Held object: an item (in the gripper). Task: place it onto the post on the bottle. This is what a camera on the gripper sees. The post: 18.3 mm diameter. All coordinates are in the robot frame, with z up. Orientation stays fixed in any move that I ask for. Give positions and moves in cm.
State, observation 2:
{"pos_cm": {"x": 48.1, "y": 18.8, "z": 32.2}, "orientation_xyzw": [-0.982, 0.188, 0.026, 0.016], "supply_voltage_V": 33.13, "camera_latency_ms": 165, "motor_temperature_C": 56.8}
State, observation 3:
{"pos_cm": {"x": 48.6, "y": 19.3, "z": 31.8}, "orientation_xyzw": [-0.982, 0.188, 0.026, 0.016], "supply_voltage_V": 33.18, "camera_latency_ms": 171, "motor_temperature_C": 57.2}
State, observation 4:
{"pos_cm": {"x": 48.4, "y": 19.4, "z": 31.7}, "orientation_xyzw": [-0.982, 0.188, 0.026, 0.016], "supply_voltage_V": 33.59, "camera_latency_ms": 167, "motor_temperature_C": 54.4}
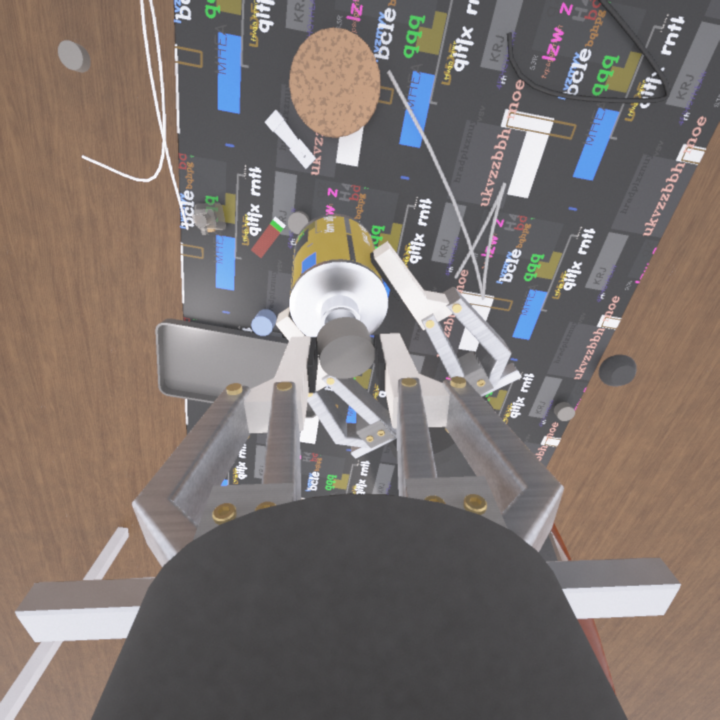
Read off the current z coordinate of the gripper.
31.7
